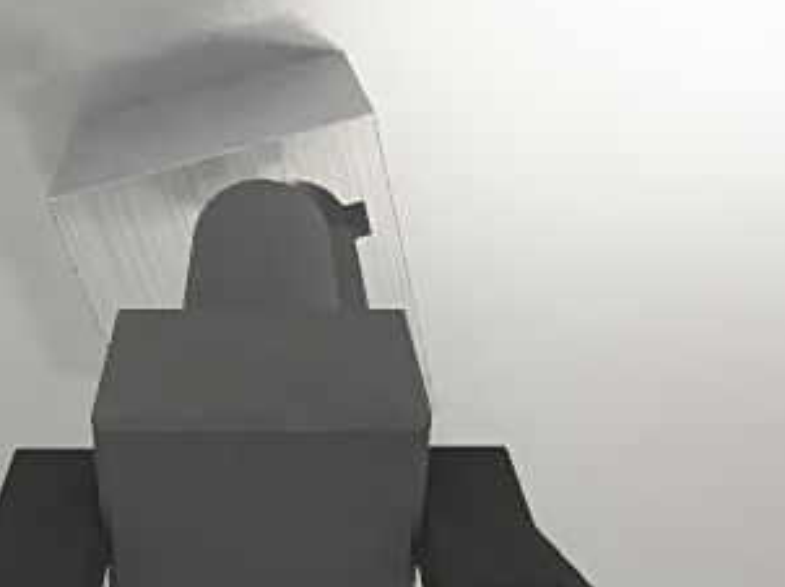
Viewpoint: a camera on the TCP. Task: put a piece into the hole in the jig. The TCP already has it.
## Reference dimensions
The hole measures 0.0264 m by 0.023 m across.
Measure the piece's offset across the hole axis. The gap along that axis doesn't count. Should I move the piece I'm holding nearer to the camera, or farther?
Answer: I should move it farther.
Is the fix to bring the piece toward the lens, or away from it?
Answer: Away from the lens, 12.8 mm.
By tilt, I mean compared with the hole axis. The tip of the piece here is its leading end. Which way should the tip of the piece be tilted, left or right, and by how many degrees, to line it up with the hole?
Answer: Left, 3 degrees
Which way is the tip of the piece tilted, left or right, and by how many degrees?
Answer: Right, 3 degrees
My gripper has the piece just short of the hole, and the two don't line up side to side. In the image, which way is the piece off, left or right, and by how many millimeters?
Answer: Left, 5.1 mm
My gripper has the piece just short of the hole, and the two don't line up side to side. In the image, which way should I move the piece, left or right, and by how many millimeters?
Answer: Right, 5.1 mm
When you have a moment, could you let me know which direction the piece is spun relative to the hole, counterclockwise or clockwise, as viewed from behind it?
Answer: Clockwise
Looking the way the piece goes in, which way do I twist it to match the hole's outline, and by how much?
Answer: Counterclockwise, 15°
